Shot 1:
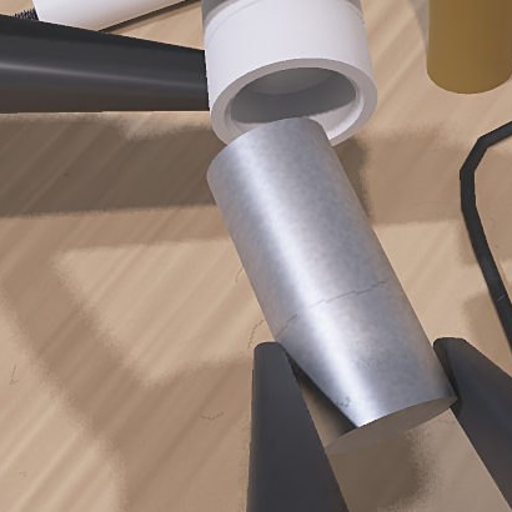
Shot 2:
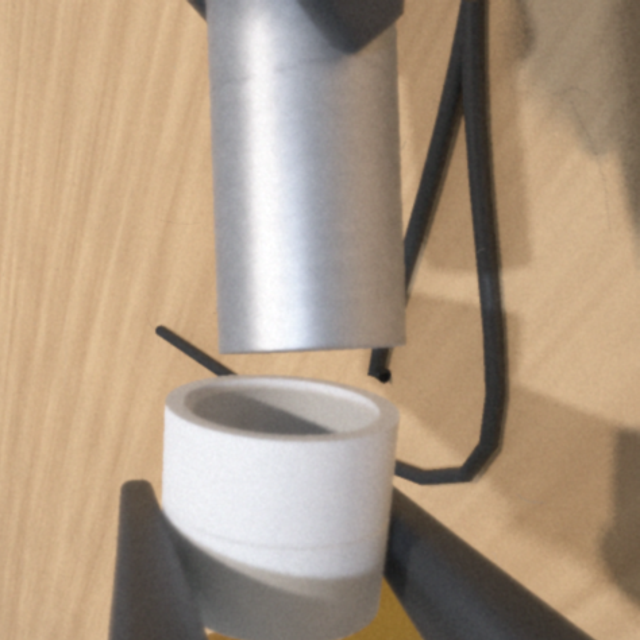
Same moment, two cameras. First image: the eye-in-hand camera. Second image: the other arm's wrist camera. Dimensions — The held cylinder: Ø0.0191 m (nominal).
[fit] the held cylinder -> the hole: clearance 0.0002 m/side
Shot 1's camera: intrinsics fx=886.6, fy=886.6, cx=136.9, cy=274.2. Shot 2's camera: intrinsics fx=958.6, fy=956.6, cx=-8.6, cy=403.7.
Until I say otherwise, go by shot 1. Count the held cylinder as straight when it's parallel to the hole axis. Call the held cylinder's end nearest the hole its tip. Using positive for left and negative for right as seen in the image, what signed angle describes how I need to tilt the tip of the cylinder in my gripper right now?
-16°
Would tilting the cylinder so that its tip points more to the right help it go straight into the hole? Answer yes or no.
yes
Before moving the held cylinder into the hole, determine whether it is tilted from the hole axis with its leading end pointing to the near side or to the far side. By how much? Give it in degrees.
near side, 4°
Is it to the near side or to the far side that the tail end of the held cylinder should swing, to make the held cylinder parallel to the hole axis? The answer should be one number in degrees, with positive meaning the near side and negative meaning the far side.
+4
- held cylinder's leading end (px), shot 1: [265, 157]
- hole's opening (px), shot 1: [293, 111]
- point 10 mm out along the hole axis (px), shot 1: [300, 166]
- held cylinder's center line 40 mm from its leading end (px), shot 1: [375, 398]
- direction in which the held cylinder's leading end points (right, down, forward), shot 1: [-0.31, -0.86, 0.40]
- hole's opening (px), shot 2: [278, 404]
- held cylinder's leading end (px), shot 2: [309, 349]
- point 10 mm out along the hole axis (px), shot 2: [285, 319]
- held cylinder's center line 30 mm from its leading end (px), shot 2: [300, 69]
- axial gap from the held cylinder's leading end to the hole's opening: 0.77 cm
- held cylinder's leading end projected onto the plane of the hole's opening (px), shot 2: [304, 417]
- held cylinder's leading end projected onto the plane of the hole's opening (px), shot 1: [260, 115]
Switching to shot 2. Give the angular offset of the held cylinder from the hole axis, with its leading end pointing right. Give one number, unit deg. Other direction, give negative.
+6
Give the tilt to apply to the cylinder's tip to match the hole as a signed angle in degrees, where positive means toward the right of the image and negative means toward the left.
-6°
